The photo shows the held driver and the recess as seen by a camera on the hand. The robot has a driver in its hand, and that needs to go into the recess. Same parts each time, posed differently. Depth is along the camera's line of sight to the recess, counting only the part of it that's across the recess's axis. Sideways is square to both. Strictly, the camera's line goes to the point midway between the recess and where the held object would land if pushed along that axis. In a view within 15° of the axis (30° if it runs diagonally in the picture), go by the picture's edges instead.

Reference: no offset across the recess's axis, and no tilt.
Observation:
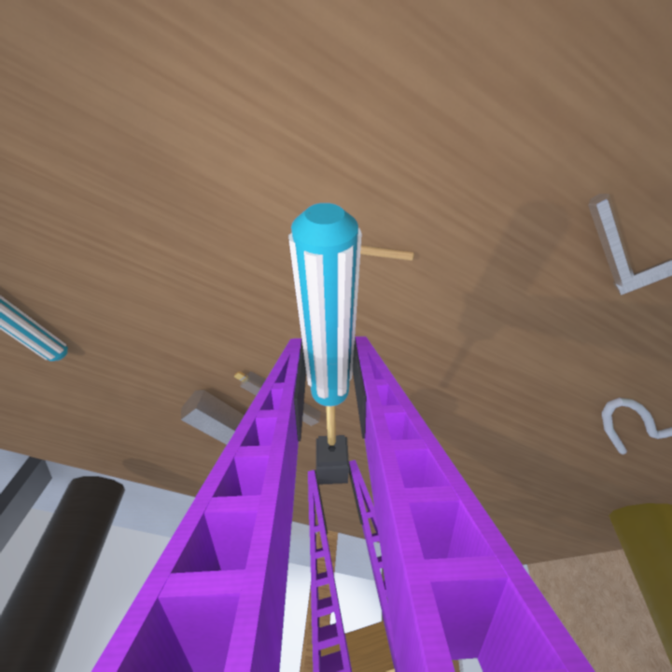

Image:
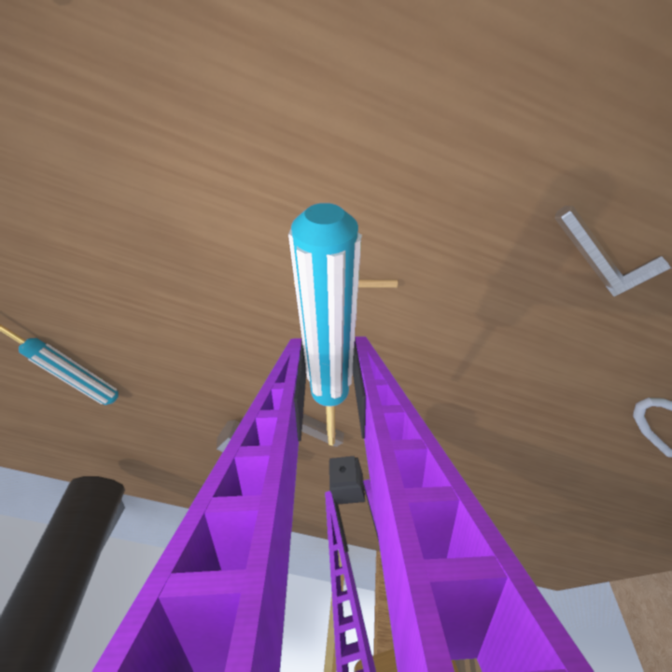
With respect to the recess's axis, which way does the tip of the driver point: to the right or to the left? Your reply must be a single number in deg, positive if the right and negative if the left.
-7.4
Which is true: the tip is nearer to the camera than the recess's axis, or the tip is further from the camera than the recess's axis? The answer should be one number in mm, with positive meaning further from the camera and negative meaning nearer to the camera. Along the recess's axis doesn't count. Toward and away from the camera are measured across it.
3.8
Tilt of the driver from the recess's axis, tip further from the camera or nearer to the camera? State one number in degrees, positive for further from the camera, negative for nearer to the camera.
6.0
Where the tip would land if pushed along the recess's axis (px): (340, 462)
